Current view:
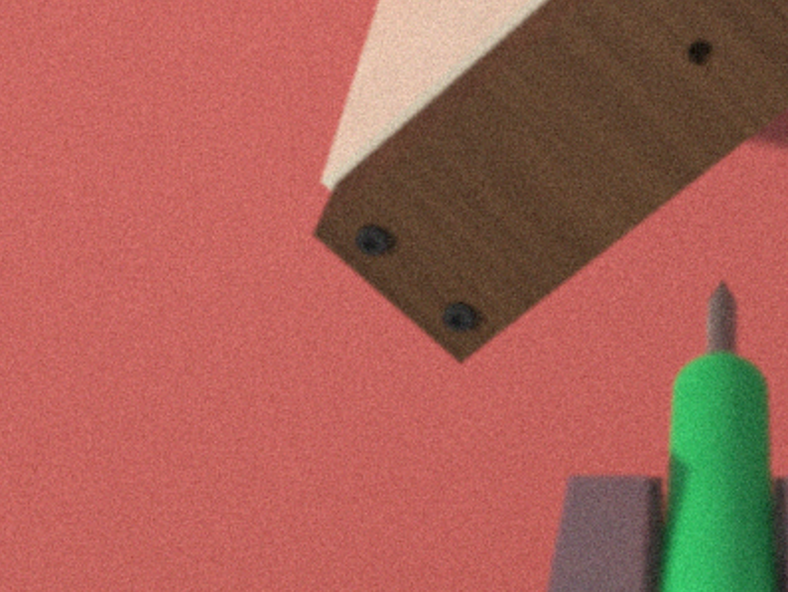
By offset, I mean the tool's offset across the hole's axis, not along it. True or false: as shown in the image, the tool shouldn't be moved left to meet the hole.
False
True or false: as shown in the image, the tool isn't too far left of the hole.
True
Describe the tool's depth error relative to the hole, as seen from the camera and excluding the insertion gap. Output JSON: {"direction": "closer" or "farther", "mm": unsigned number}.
{"direction": "farther", "mm": 8.8}
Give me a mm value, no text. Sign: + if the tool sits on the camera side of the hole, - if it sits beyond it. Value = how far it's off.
-8.8
